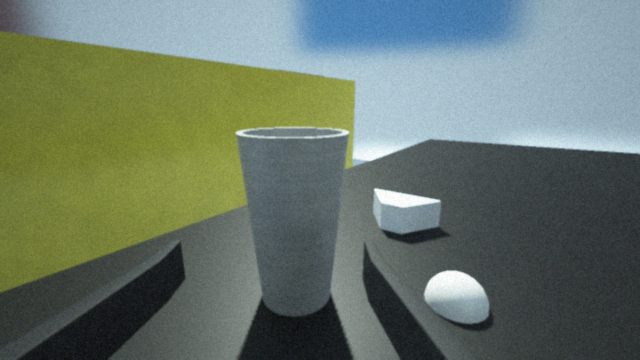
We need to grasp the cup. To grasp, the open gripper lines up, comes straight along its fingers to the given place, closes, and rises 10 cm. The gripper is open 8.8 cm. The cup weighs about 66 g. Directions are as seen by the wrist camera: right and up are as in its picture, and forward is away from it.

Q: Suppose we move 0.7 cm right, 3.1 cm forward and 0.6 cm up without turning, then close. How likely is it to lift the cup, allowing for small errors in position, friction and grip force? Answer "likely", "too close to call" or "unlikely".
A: unlikely
